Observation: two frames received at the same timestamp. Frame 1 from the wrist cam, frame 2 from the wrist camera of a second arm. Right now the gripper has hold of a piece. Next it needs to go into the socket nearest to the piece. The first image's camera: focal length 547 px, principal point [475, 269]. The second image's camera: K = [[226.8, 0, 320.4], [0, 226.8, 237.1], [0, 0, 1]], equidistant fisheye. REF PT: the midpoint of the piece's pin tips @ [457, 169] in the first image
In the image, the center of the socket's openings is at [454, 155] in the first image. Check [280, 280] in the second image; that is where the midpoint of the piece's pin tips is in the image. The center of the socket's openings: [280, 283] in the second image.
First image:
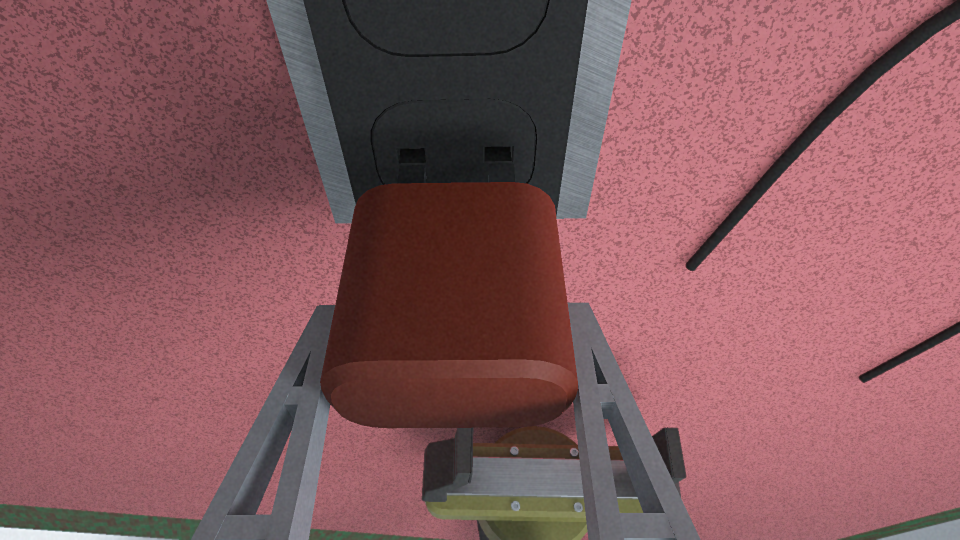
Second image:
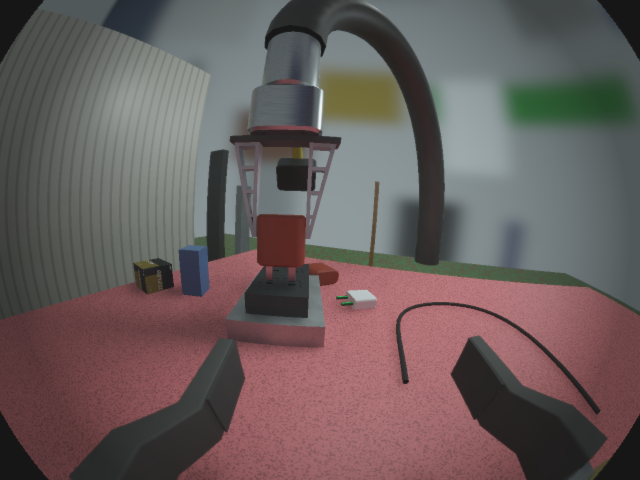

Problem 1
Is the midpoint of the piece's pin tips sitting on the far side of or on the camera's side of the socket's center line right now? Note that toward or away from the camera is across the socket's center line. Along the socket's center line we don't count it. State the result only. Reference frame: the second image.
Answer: camera's side
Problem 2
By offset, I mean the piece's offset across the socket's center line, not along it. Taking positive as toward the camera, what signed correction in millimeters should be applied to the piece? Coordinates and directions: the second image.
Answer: -1.1 mm
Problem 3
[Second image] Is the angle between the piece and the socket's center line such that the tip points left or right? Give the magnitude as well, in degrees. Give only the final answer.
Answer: right, 1°
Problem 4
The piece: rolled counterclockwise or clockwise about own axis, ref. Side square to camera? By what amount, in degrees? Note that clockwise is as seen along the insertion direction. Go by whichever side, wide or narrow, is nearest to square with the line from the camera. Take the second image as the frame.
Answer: clockwise, 7°
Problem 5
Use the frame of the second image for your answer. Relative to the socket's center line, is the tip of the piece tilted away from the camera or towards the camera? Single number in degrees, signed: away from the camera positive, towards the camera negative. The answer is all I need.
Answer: -1
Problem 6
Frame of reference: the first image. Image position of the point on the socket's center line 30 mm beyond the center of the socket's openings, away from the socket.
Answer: [453, 245]
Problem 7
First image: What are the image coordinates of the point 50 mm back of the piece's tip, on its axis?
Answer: [451, 340]
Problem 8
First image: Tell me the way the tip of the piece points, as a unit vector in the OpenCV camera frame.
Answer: [0.00, -0.78, 0.63]
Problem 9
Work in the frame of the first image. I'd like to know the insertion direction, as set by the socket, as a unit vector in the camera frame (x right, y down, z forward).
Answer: [-0.02, -0.78, 0.62]
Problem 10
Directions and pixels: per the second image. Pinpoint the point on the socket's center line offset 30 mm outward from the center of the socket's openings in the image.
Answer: [280, 254]
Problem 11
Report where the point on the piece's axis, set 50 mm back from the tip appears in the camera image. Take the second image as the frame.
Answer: [281, 229]
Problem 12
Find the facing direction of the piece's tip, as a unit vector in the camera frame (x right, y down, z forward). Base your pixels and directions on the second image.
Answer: [-0.04, 0.99, 0.13]
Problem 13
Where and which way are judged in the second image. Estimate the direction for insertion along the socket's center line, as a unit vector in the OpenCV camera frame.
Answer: [-0.06, 0.99, 0.14]
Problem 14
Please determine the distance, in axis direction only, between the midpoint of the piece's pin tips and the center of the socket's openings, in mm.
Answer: 4.0 mm
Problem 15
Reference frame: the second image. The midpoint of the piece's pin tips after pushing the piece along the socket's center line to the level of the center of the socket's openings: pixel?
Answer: [280, 284]
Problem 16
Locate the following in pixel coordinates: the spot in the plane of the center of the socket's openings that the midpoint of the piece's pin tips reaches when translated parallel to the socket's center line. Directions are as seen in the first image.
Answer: [457, 159]
